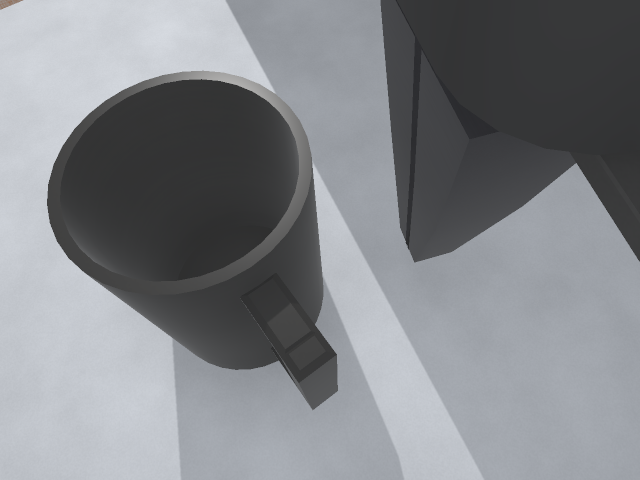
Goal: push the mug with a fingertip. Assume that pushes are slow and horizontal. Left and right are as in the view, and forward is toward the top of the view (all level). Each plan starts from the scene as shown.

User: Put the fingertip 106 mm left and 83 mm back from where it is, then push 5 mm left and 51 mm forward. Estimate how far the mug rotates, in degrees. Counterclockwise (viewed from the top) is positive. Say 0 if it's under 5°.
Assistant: -46

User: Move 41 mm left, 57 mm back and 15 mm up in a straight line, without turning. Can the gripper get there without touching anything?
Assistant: No.

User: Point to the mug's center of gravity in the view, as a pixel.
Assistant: [234, 265]
